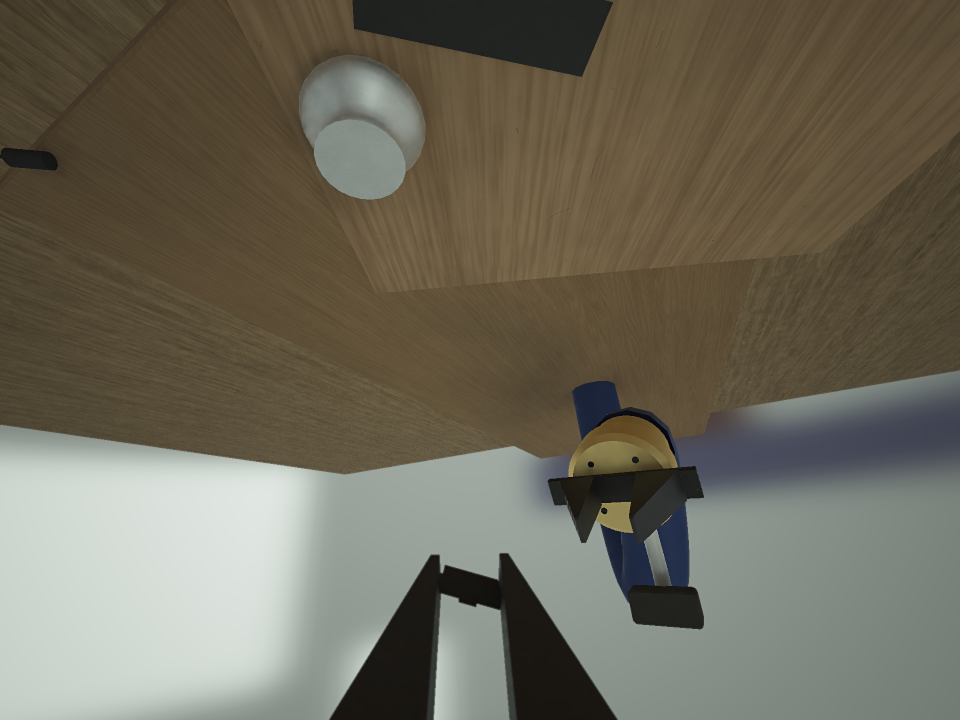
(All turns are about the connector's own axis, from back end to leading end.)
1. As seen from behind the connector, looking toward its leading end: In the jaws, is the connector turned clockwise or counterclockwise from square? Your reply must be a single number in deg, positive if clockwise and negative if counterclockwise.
15

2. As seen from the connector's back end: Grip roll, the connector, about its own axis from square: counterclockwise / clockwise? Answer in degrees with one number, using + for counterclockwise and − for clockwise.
-15
